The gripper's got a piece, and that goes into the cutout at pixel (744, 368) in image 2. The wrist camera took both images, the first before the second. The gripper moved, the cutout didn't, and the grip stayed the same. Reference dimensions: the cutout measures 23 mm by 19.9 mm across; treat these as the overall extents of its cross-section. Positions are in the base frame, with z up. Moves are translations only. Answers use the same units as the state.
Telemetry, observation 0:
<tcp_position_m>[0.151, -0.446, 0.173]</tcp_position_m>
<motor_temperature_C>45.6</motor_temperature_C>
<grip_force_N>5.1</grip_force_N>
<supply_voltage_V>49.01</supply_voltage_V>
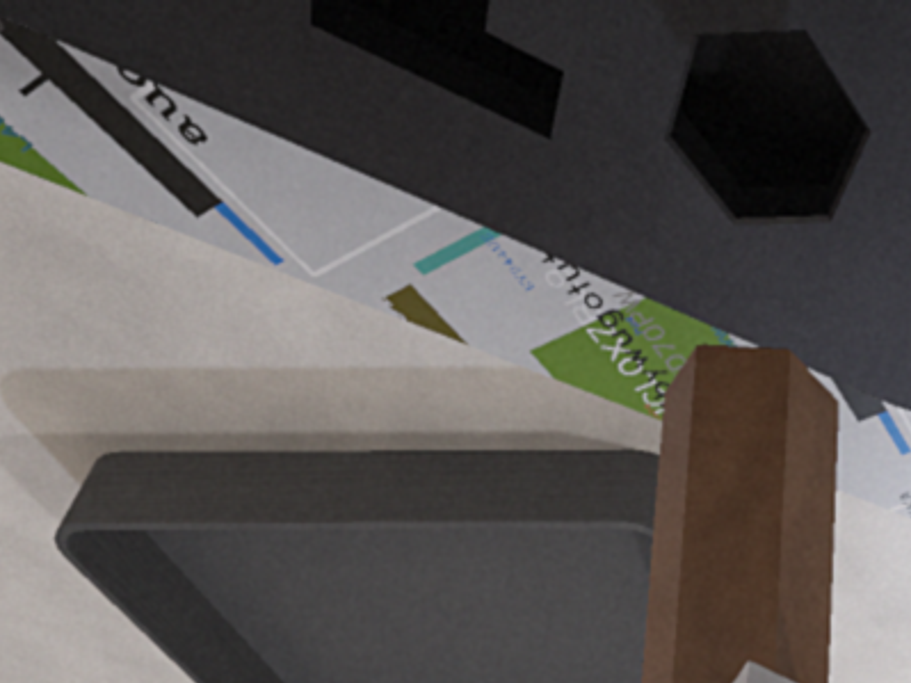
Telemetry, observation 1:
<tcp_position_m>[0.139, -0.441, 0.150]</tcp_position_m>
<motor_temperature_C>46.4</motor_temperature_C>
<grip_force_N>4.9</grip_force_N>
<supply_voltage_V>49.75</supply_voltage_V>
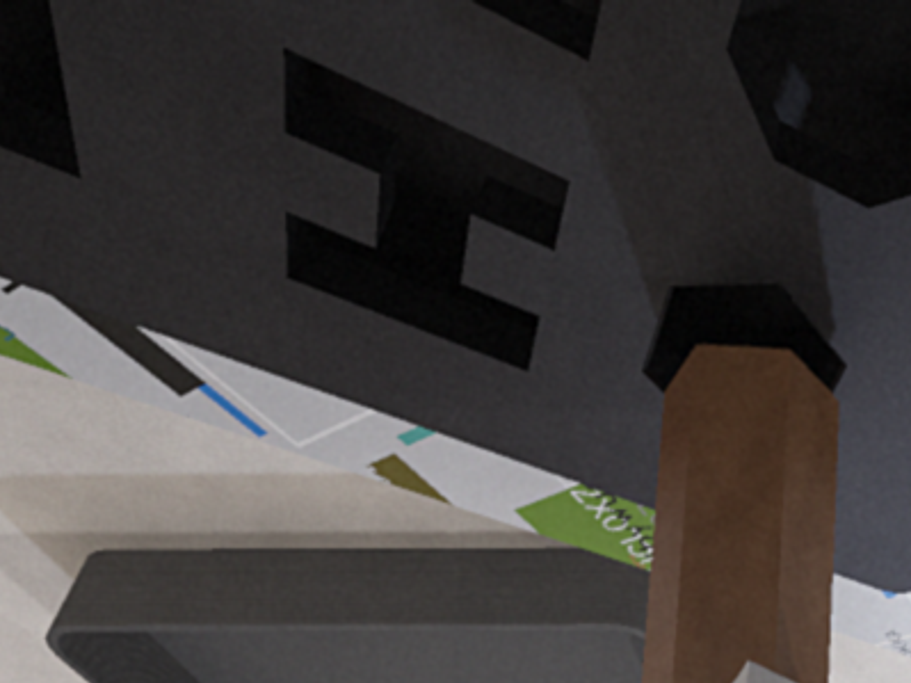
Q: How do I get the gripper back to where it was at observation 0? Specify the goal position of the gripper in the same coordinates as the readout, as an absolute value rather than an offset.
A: [0.151, -0.446, 0.173]
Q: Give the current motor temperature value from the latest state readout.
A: 46.4 C
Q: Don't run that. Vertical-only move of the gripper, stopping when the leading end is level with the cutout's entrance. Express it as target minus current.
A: [0.000, 0.000, -0.004]
